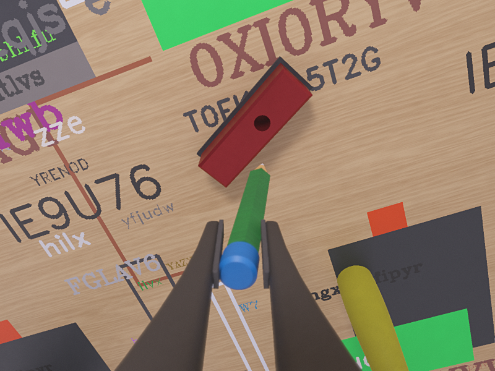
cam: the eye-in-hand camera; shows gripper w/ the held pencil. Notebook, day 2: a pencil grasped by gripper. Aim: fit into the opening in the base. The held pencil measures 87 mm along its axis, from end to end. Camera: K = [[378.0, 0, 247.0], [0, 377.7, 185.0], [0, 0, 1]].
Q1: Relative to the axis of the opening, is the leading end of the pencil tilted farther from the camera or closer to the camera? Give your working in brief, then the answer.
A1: If it were straight, the pencil would be seen about 22° from end-on
It's seen about 18° from end-on
Its back end leans 22 - 18 = 4° closer to the camera, so its leading end points farther from the camera
Final answer: farther

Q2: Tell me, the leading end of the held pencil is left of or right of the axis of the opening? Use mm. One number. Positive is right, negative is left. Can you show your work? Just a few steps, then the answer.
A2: Leading end at [262, 164], opening at [262, 123]
Gap along the axis ≈ 64.7 mm
Pushed straight in, it lands at [258, 124]
Its miss has a component of 3.8 px left
Scale that way ≈ 1.66 px/mm
Offset = 3.8 / 1.66 = 2.3 mm
Final answer: -2.3

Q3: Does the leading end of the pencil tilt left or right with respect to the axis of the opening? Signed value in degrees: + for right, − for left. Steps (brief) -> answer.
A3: Leading end at [262, 164]
50 mm back along its center line: [251, 210]
If it were straight, that would be at [267, 221]
The difference has a component of 14.4 px left
At about 3.04 px/mm, that's 14.4 / 3.04 = 4.7 mm
Its back end leans asin(4.7 / 50) = 5° that way, so its leading end points right
Final answer: 5

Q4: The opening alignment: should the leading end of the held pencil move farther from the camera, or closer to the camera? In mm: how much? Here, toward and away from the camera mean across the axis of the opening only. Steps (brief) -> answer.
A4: Leading end at [262, 164], opening at [262, 123]
Gap along the axis ≈ 64.7 mm
Pushed straight in, it lands at [258, 124]
Its miss has a component of 0.9 px farther from the camera
Scale that way ≈ 1.61 px/mm
Offset = 0.9 / 1.61 = 0.6 mm
Final answer: 0.6 mm closer

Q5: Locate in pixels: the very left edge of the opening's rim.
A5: [254, 124]

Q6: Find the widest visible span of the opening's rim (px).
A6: 17

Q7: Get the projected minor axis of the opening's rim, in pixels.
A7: 16

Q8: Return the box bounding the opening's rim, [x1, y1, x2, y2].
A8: [253, 115, 270, 131]

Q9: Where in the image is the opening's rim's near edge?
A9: [261, 115]

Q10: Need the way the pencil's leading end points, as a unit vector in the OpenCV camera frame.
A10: [0.11, -0.35, 0.93]

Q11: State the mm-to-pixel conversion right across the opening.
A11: 1.7

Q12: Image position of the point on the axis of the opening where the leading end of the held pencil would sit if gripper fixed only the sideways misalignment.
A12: [267, 162]

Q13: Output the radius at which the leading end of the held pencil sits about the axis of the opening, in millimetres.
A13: 2.4
